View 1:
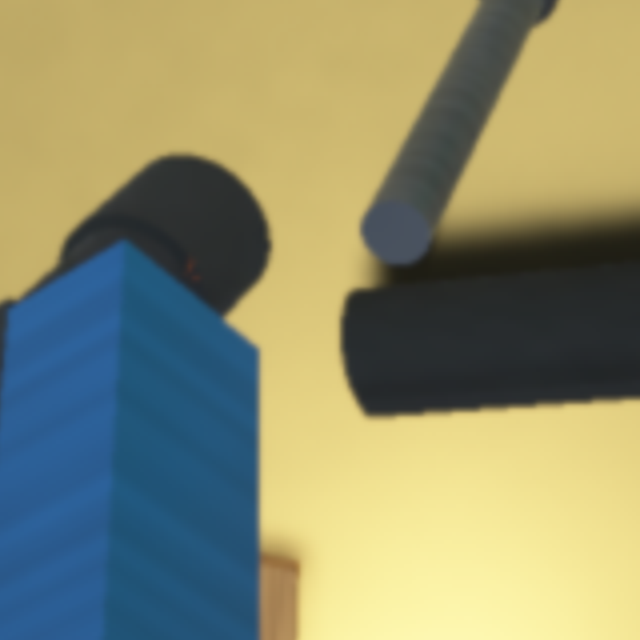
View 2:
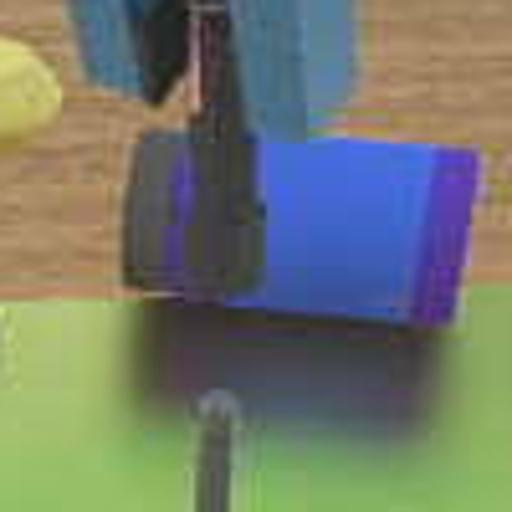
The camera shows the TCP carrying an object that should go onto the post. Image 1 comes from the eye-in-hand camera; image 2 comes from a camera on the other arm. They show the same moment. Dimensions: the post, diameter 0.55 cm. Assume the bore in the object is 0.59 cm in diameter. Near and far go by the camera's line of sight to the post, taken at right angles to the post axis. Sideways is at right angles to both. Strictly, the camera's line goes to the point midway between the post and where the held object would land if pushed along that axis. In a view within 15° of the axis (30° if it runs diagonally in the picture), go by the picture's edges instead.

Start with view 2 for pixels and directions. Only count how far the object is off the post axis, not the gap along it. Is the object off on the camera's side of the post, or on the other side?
the other side
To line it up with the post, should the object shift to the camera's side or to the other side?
the camera's side
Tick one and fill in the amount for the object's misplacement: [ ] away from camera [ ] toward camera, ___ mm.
Away from camera, 12.9 mm
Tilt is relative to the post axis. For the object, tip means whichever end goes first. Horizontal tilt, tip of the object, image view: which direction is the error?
Right
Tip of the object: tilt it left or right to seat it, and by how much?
Left by 4°
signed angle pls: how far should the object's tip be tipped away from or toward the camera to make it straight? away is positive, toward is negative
+8°
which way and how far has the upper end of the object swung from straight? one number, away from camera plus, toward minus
+8°
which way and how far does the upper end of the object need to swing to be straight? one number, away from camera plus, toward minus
-8°
